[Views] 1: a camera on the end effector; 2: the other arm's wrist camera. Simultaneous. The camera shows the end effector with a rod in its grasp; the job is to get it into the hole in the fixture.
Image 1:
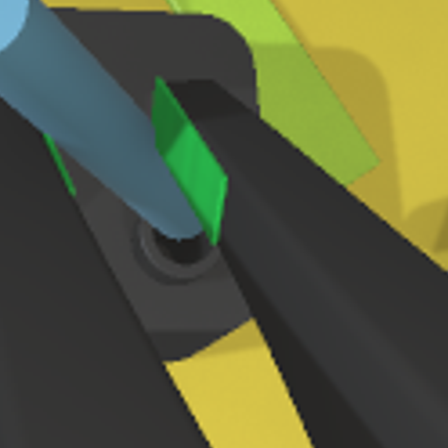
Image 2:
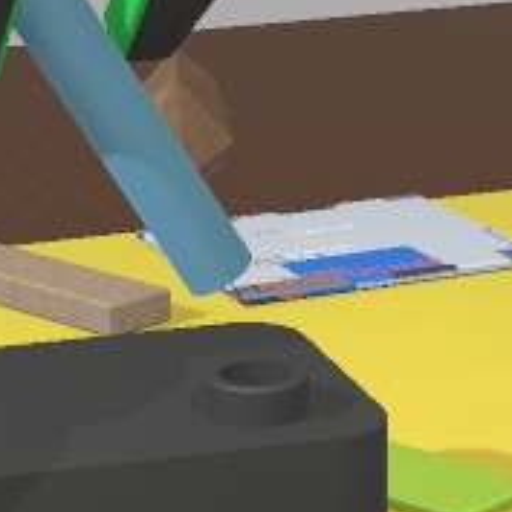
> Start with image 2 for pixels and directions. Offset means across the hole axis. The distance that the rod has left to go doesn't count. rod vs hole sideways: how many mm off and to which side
4.5 mm, left
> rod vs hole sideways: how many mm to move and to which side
4.5 mm, right
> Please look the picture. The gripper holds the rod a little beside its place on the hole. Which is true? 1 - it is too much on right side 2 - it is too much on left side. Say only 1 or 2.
2
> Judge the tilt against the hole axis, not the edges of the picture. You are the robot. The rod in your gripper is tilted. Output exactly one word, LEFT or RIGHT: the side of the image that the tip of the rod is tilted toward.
RIGHT
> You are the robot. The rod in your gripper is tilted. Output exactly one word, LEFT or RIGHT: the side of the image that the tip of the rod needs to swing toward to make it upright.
LEFT
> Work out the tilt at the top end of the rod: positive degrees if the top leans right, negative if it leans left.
-29°
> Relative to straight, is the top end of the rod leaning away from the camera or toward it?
It leans 11 degrees toward the camera.
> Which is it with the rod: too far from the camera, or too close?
Too close to the camera, 1.7 mm.
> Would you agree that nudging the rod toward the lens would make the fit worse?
Yes
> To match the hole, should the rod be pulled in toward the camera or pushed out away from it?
Pushed out
